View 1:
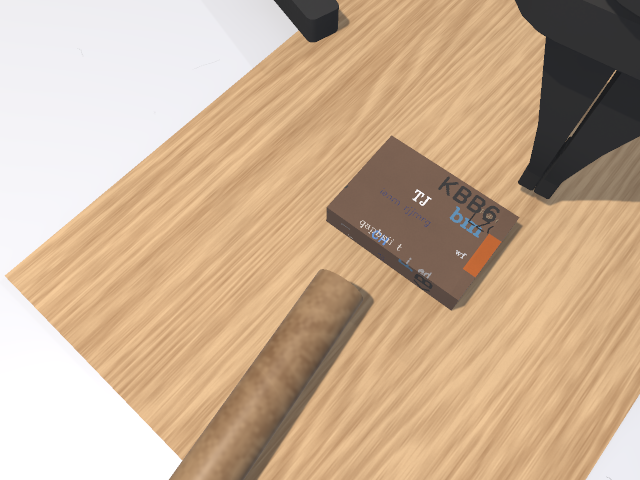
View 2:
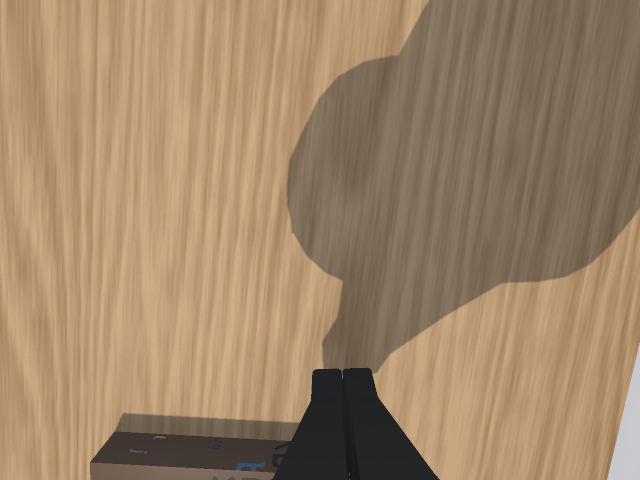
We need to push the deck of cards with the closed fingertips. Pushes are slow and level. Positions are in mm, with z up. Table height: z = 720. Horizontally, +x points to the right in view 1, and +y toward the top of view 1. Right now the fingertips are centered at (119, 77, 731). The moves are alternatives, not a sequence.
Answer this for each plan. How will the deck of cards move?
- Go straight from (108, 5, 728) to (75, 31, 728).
It slides along with almost no turn.
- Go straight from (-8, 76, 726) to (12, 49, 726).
It slides, and turns counterclockwise by about 20° (seen from above).
